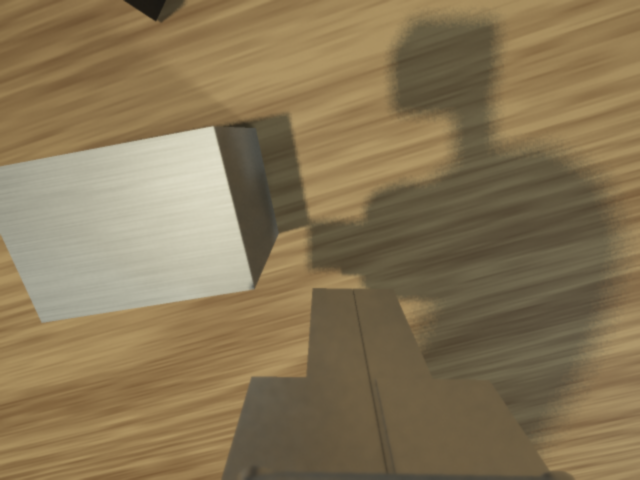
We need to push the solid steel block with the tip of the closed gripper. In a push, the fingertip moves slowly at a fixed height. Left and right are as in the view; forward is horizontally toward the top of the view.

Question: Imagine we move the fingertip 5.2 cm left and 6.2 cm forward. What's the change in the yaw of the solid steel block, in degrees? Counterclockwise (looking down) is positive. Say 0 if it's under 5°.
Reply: 45

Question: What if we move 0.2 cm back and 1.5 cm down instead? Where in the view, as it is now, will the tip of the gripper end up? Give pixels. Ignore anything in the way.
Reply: (348, 298)
